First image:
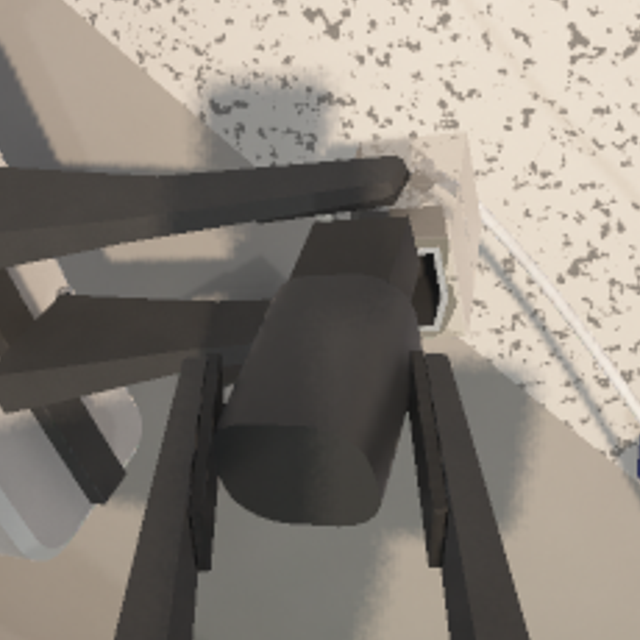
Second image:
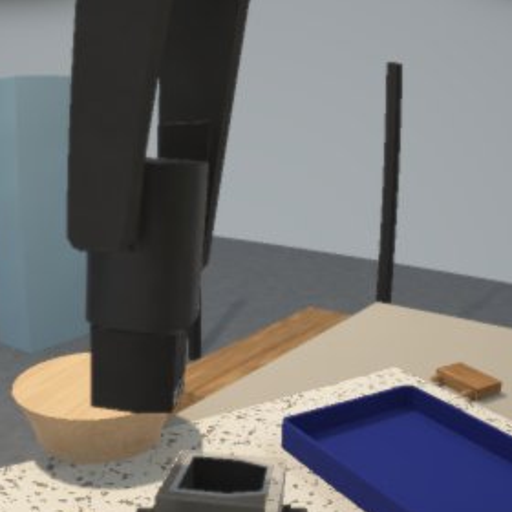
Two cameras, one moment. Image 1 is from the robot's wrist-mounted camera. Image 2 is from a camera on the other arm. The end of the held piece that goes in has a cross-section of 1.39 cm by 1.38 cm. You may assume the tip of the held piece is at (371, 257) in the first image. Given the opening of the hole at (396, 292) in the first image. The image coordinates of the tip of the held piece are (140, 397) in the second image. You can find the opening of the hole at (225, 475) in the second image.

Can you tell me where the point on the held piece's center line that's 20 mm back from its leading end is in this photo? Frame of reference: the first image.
(338, 352)
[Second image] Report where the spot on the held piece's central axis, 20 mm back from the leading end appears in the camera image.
(144, 287)
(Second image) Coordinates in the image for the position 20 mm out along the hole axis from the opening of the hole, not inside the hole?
(228, 367)
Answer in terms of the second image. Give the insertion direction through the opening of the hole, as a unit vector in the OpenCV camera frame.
[-0.03, 0.98, 0.22]
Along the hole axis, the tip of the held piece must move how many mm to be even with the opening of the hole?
13 mm
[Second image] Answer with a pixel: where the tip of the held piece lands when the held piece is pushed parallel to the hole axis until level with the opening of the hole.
(140, 464)
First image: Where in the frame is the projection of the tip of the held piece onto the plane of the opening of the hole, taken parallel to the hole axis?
(384, 209)
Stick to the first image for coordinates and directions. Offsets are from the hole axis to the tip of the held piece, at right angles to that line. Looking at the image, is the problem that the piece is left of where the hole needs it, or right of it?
It's left of it.
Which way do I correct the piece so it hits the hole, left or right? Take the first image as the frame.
right
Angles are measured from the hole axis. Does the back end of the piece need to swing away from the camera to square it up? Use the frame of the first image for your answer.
No
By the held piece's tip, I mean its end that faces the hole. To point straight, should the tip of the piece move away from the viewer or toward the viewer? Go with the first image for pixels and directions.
away
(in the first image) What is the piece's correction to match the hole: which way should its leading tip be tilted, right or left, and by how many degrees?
Left, 2 degrees
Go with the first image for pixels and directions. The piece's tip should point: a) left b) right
a
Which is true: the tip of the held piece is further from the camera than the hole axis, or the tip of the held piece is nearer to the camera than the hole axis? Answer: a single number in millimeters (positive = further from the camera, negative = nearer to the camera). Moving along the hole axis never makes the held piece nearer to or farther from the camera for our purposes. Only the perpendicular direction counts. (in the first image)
-15
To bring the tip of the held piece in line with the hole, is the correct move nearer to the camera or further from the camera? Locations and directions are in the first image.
Further
